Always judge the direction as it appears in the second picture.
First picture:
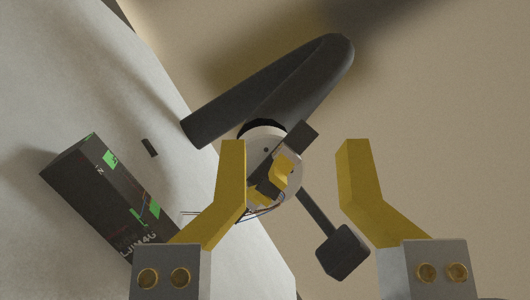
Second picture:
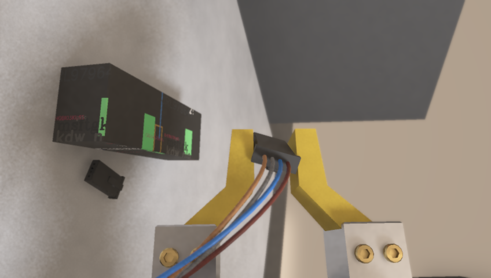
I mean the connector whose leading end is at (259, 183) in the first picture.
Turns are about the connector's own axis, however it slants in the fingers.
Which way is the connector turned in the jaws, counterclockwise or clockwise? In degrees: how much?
16.6 degrees clockwise
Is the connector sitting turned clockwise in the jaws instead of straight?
yes
